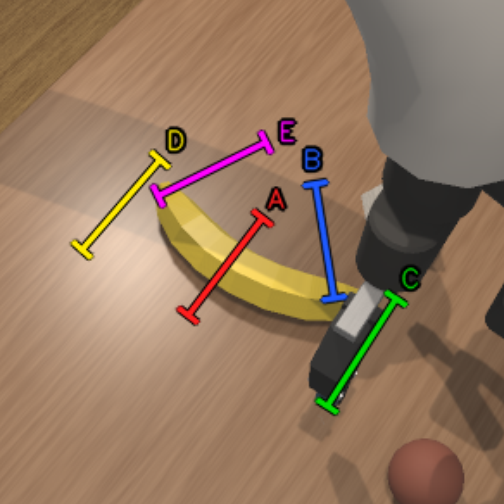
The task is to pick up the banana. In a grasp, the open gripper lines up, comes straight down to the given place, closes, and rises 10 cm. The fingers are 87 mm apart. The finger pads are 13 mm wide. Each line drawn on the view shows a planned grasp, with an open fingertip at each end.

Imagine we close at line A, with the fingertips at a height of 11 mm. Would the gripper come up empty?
No
